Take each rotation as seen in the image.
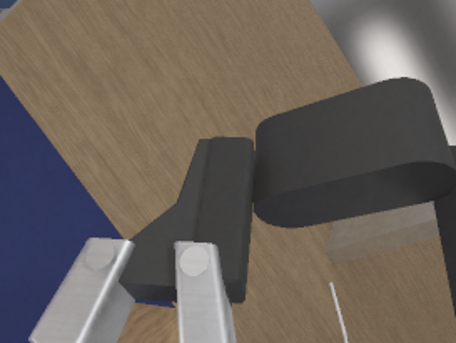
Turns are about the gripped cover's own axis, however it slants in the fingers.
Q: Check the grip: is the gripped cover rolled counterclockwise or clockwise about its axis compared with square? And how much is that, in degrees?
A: counterclockwise, 26°
